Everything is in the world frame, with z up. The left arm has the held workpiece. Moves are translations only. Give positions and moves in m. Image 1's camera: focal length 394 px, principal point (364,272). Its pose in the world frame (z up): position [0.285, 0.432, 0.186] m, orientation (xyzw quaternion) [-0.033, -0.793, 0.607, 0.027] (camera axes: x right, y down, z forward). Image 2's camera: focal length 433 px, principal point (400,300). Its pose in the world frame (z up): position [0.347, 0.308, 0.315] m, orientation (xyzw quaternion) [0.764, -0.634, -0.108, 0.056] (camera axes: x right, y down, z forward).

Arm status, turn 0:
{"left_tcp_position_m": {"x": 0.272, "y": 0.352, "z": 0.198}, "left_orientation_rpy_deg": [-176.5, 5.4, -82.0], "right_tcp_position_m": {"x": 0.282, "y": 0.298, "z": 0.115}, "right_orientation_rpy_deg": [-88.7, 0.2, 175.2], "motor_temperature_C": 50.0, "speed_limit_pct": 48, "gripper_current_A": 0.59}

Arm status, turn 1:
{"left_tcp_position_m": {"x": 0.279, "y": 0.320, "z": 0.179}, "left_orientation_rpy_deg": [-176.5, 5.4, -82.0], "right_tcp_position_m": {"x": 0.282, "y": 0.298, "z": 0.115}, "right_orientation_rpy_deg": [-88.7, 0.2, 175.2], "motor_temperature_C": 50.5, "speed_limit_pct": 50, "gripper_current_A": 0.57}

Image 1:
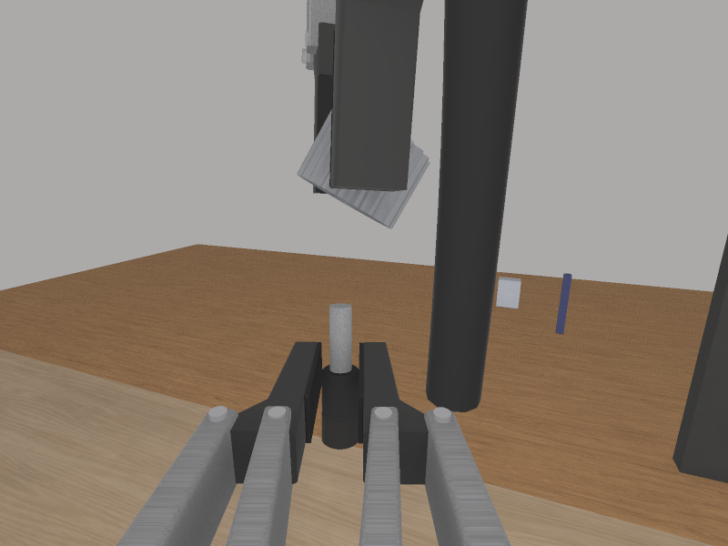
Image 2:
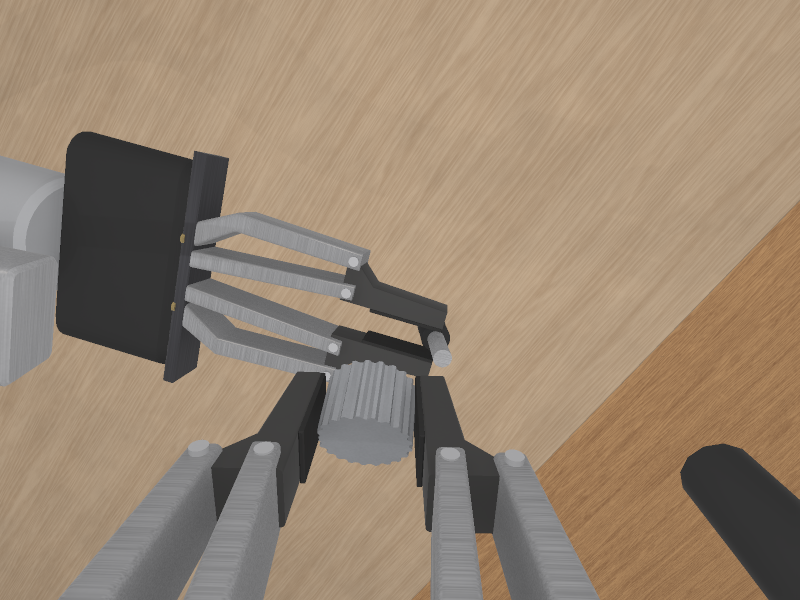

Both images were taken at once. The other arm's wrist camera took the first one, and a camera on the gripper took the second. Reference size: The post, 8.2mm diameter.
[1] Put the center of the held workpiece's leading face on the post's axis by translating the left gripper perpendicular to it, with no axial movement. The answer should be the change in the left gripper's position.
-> {"x": 0.000, "y": -0.029, "z": -0.004}
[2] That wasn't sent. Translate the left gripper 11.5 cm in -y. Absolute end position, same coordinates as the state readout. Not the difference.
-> {"x": 0.279, "y": 0.205, "z": 0.179}
